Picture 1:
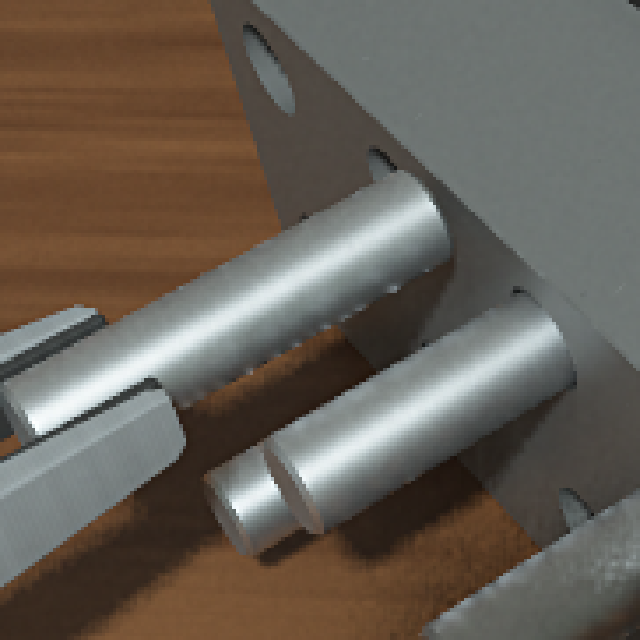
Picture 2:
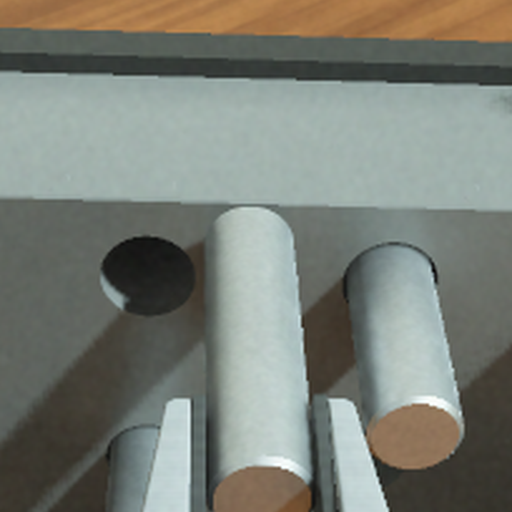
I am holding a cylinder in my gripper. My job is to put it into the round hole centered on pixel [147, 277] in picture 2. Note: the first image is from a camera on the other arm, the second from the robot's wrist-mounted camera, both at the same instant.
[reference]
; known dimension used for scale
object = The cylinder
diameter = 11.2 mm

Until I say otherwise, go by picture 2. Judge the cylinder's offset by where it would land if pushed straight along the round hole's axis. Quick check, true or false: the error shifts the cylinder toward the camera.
True
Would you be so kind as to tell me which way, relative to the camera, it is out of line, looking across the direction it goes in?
Toward the camera
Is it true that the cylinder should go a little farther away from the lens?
Yes
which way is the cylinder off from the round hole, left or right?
right
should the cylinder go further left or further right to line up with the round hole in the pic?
further left
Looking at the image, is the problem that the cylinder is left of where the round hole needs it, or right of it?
It's right of it.
